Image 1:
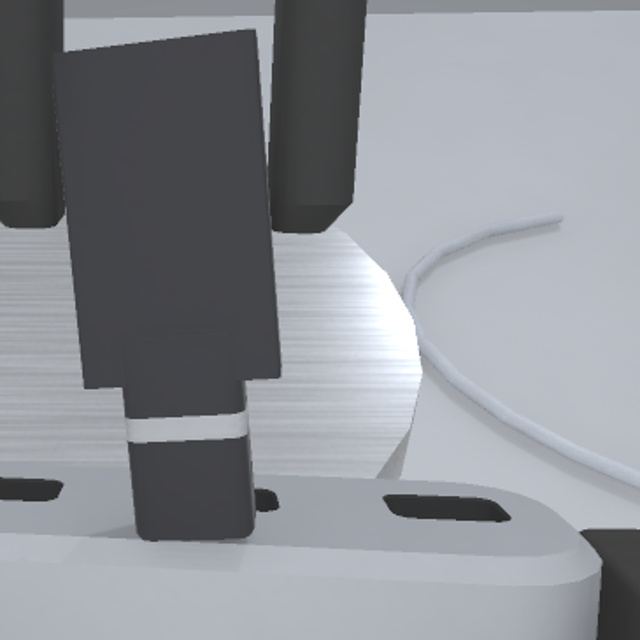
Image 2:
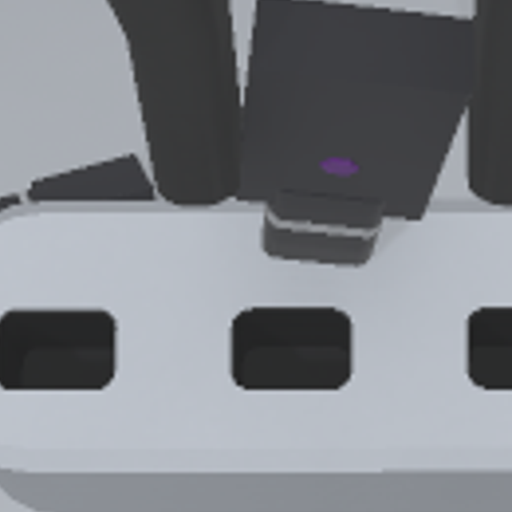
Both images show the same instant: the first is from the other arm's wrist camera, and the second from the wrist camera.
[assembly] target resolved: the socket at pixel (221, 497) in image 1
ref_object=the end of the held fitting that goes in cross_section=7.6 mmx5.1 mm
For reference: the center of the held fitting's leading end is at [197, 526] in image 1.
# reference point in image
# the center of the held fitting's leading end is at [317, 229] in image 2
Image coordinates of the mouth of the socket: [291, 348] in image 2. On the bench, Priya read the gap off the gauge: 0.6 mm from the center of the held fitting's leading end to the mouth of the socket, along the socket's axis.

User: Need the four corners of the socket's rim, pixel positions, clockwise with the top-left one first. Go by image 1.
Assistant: [168, 485], [272, 489], [278, 511], [166, 506]

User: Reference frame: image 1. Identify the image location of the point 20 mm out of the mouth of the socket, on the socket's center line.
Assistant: [229, 226]

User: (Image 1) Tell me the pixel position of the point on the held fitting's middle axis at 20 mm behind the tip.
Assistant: [170, 221]

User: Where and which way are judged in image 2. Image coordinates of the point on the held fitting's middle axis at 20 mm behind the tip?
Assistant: [345, 118]

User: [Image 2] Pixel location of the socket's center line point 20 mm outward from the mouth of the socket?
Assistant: [278, 265]

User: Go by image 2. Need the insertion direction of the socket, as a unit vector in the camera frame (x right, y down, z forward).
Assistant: [0.00, 0.31, 0.95]

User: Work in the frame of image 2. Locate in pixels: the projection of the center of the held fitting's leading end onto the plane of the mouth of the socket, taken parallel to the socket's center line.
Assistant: [318, 232]

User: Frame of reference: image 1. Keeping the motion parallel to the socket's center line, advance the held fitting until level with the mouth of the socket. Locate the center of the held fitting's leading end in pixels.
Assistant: [197, 534]

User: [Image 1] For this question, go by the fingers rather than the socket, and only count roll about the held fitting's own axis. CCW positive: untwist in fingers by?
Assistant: +4.7°

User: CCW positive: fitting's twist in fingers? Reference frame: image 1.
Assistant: -4.7°

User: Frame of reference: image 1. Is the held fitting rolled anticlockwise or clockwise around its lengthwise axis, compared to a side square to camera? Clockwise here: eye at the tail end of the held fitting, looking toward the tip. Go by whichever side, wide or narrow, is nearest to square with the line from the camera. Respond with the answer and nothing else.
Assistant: clockwise

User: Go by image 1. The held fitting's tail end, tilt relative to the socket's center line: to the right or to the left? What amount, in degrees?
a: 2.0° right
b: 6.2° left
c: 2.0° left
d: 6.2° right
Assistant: b

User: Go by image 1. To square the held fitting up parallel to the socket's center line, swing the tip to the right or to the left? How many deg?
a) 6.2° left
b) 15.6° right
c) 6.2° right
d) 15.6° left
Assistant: a

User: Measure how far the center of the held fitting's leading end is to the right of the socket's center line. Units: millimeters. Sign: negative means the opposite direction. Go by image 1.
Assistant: -1.6

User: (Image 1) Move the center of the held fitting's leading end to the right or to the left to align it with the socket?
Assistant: right

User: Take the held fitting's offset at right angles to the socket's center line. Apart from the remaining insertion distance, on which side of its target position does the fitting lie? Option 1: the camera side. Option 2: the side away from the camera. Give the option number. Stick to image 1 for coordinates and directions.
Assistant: 1

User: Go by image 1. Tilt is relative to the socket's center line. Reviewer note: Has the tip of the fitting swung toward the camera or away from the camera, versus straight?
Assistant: The tip has swung 2.1° away from the camera.
